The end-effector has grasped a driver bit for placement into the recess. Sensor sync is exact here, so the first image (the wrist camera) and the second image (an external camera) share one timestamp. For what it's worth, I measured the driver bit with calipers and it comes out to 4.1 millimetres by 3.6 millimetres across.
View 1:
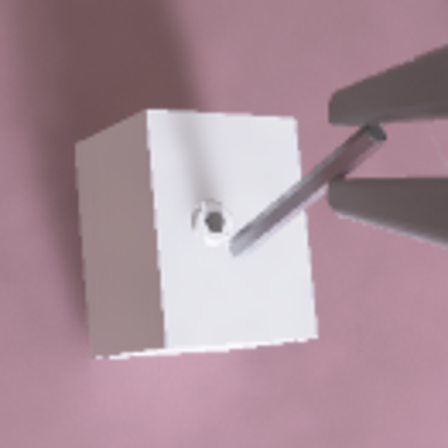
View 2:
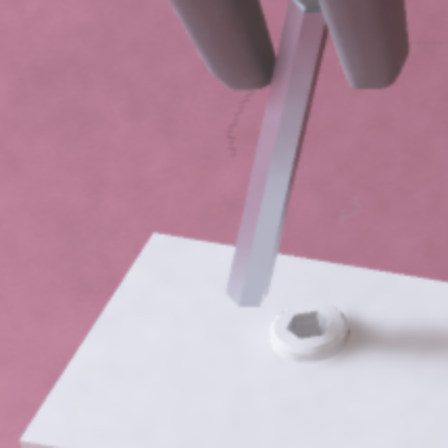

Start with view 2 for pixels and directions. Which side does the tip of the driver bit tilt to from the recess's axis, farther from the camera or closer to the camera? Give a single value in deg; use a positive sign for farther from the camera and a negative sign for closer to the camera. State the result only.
9
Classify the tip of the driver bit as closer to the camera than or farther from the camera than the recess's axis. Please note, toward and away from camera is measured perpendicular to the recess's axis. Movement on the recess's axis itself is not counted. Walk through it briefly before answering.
View 2: tip at [246, 294], recess at [308, 324]
View 1: tip at [236, 249], recess at [215, 221]
Let g be the gap along the axis, d the offset away from view 2's camera, and s the offset to the right in view 2
s ≈ -5.3 mm
In view 2 it looks 3.6 mm out along the axis: 0.77 g + 0.63 d + 0.01 s = 3.6
In view 1 it looks 2.1 mm out along the axis: 0.57 g - 0.8 d - 0.19 s = 2.1
Solving: g = 3.7 mm, d = 1.3 mm
Answer: farther
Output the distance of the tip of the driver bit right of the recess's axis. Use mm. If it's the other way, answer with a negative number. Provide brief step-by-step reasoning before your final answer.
Tip at [246, 294], recess at [308, 324]
Gap along the axis ≈ 3.6 mm
Pushed straight in, it lands at [251, 324]
Its miss has a component of 56.5 px left
Scale that way ≈ 10.56 px/mm
Offset = 56.5 / 10.56 = 5.4 mm
Answer: -5.4
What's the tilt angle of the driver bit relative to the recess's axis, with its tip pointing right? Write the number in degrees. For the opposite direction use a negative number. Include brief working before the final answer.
Tip at [246, 294]
30 mm back along its center line: [297, 66]
If it were straight, that would be at [205, 34]
The difference has a component of 86.4 px right
At about 11.3 px/mm, that's 86.4 / 11.3 = 7.6 mm
Its rear end leans asin(7.6 / 30) = 15° that way, so its tip points left
Answer: -15
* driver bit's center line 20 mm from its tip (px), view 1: [304, 192]
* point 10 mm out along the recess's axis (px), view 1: [248, 211]
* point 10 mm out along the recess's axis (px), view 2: [296, 242]
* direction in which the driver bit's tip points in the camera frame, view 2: [-0.21, 0.60, 0.77]
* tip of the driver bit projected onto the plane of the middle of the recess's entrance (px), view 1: [224, 252]
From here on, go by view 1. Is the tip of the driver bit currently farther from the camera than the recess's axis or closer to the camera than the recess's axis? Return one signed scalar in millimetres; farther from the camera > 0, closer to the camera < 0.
0.1
